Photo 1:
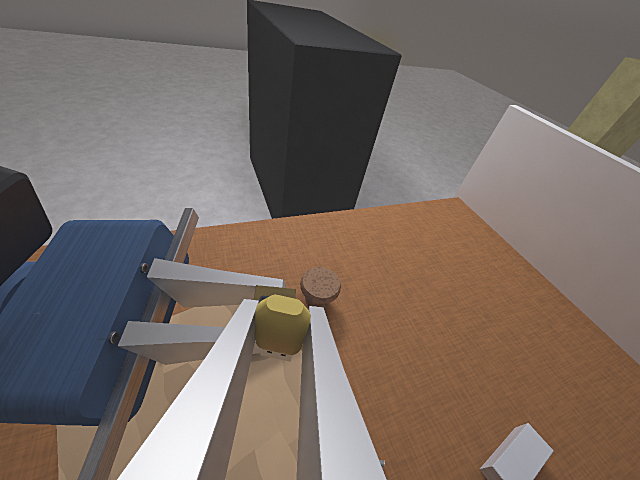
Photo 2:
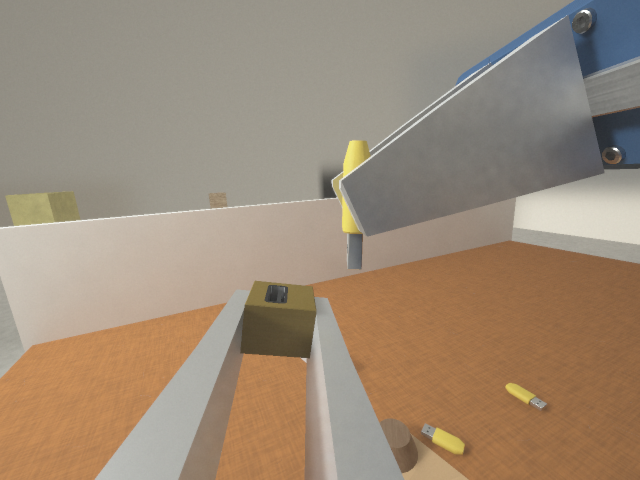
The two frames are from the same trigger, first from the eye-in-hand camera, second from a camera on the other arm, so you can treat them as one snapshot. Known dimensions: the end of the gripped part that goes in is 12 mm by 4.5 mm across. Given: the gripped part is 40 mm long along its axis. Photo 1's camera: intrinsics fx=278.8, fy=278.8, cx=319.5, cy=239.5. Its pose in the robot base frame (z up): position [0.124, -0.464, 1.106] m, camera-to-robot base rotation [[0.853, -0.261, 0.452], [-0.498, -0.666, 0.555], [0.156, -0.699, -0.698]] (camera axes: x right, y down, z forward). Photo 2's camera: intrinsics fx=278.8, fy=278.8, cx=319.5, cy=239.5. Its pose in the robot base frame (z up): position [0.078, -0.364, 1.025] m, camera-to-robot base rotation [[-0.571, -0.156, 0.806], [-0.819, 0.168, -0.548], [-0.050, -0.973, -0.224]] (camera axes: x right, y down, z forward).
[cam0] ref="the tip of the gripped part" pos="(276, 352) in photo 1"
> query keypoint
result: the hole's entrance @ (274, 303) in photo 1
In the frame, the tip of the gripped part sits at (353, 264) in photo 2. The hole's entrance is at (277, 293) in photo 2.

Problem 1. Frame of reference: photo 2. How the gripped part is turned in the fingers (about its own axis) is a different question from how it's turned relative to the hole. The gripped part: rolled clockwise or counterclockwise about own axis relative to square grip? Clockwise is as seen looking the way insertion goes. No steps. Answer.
Clockwise

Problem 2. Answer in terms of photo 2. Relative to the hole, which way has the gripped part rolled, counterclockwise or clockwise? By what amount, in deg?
Clockwise, 8 degrees

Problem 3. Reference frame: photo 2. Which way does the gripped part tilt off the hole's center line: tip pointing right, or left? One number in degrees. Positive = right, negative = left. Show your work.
Tip at (353, 264)
30 mm back along its center line: (356, 174)
If it were straight, that would be at (368, 175)
The difference has a component of 12.0 px left
At about 3.12 px/mm, that's 12.0 / 3.12 = 3.8 mm
Its tail end leans asin(3.8 / 30) = 7° that way, so its tip points right
Final answer: +7

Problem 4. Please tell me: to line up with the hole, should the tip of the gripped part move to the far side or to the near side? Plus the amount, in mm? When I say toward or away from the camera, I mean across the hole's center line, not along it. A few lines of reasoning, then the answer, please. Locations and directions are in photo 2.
Photo 2: tip at (353, 264), hole at (277, 293)
Photo 1: tip at (276, 352), hole at (274, 303)
Let g be the gap along the axis, d the offset away from photo 2's camera, and s the offset to the right in photo 2
s ≈ 24.0 mm
In photo 2 it looks 11.9 mm out along the axis: 0.92 g + 0.39 d - 0.05 s = 11.9
In photo 1 it looks 2.7 mm across the axis (right is positive): 0.99 d - 0.16 s = 2.7
Solving: g = 11.4 mm, d = 6.6 mm
Final answer: Near side, 6.6 mm

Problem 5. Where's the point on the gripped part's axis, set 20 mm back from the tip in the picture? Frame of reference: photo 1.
(280, 332)

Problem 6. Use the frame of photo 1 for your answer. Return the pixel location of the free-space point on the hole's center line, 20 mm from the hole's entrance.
(275, 286)

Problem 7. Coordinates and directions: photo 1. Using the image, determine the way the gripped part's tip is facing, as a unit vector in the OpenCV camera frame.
[-0.17, 0.65, 0.74]

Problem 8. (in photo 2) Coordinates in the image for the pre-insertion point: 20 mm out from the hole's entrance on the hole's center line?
(283, 233)

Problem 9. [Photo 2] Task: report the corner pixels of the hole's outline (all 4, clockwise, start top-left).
(271, 285), (285, 287), (283, 302), (267, 300)

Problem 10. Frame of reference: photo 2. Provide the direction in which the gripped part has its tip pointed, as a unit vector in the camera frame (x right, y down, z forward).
[-0.01, 0.98, 0.20]

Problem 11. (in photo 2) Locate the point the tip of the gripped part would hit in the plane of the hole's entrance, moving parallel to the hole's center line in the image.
(348, 296)

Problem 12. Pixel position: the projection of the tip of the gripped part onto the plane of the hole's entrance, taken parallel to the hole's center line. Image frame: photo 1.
(275, 358)

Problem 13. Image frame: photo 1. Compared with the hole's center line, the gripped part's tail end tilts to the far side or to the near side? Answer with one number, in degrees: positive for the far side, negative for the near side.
+7

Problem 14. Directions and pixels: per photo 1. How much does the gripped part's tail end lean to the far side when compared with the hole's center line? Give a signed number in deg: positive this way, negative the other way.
+7
